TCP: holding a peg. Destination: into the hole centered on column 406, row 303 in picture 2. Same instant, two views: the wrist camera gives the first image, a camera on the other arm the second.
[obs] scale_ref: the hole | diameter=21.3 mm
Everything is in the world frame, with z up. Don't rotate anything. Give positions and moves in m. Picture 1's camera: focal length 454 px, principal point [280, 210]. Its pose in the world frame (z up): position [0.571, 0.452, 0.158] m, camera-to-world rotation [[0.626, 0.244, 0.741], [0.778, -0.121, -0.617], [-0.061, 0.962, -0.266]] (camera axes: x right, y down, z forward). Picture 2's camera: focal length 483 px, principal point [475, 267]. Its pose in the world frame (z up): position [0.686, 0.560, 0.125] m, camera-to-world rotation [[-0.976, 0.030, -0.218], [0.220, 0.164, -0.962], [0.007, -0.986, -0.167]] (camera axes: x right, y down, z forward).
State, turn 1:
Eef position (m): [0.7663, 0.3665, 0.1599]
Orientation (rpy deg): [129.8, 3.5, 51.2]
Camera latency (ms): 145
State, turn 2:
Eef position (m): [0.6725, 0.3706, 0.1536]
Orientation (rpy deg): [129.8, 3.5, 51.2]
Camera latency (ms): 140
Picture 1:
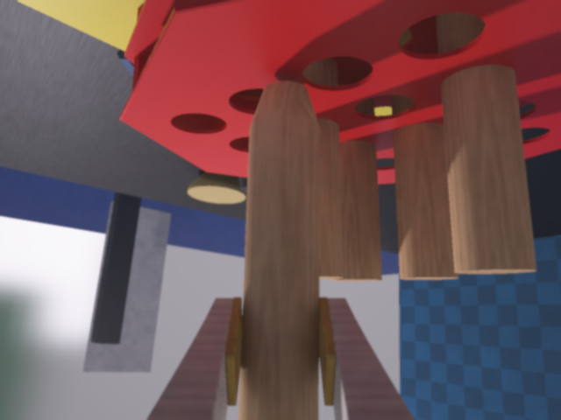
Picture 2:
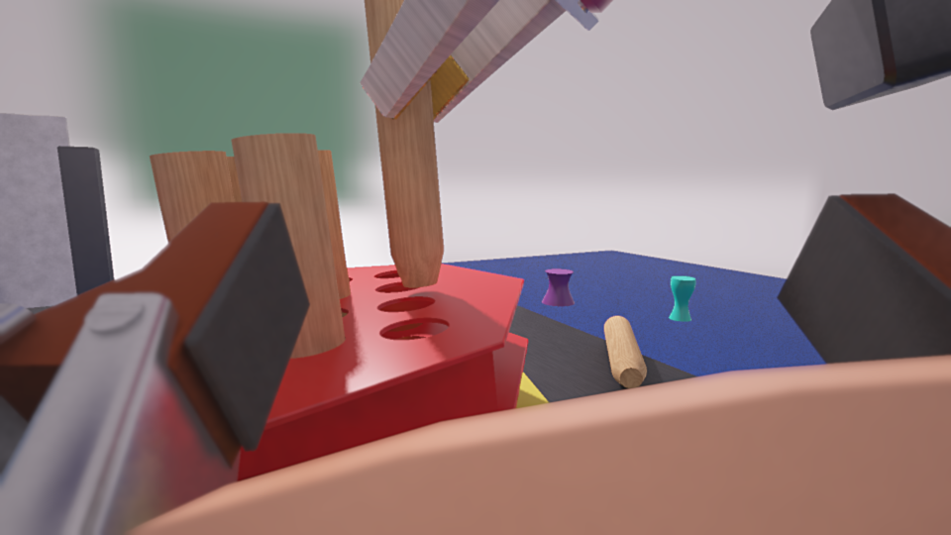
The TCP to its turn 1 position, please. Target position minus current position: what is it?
[0.0938, -0.0041, 0.0063]
